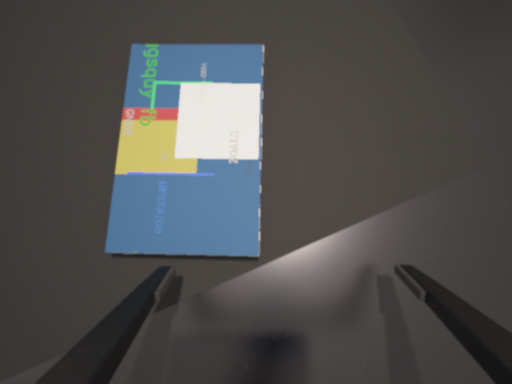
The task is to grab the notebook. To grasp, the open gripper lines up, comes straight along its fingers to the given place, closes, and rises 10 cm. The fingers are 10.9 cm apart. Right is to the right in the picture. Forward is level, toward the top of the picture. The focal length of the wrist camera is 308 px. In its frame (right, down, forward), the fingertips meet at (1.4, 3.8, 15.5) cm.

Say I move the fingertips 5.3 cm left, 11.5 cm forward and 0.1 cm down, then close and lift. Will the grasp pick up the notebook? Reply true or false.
false

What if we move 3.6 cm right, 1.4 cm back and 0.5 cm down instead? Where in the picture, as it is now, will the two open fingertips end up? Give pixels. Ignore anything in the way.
(248, 298) and (466, 297)

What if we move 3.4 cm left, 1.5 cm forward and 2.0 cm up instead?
(91, 237) and (331, 235)
